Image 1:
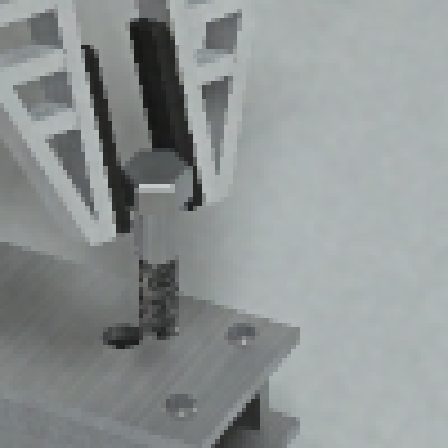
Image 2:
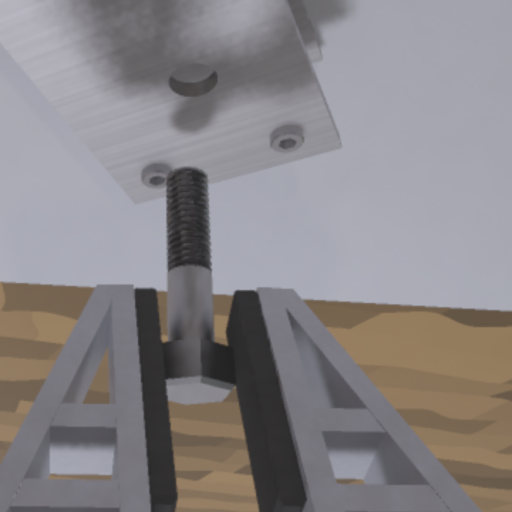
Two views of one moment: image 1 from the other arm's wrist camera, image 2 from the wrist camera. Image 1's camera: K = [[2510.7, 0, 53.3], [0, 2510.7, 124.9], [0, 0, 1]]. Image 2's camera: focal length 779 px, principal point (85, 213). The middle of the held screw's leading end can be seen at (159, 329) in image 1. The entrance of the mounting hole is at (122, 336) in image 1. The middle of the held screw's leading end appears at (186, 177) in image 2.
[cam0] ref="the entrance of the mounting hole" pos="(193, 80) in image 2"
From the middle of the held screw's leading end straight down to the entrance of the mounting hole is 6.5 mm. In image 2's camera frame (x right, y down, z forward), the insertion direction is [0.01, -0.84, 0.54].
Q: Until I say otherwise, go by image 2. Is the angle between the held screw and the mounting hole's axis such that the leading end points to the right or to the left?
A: right
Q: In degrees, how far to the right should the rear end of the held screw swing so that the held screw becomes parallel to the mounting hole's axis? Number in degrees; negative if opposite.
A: 3
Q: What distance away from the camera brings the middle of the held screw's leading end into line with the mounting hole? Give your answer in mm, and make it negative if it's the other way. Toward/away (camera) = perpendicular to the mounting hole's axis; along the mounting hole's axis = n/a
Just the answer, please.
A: -9.0
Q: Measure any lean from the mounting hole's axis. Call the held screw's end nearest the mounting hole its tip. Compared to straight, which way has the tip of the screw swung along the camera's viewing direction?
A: Toward the camera
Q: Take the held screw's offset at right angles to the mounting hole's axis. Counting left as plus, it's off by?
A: 1.6 mm
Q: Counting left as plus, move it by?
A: -1.6 mm
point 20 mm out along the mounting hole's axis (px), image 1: (116, 207)
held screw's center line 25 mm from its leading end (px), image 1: (155, 170)
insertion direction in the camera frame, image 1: [0.05, 0.86, 0.51]
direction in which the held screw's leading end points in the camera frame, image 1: [0.04, 0.81, 0.58]
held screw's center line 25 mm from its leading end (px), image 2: (192, 389)
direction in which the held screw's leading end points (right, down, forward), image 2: [0.04, -0.87, 0.48]
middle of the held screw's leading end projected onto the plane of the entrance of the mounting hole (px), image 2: (183, 133)
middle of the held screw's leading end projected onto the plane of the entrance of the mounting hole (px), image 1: (161, 371)
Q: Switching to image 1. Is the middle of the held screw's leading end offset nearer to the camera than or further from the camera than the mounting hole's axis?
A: nearer
